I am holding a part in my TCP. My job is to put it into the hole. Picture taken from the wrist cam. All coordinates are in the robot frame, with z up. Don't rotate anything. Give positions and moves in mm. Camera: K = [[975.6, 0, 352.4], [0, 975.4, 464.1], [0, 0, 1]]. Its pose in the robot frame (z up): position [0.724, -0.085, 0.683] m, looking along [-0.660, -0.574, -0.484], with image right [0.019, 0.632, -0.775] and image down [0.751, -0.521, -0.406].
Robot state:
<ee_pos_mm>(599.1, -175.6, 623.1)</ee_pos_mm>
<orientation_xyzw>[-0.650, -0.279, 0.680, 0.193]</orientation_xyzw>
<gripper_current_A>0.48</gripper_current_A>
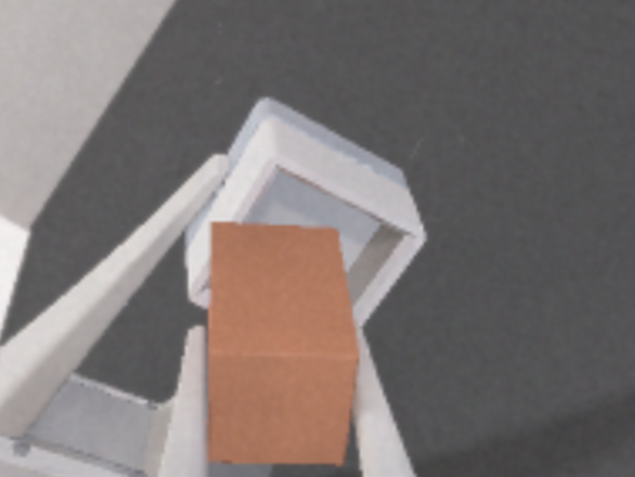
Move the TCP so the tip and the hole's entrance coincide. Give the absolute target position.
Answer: (595.3, -171.9, 617.9)
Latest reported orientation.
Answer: [-0.650, -0.279, 0.680, 0.193]
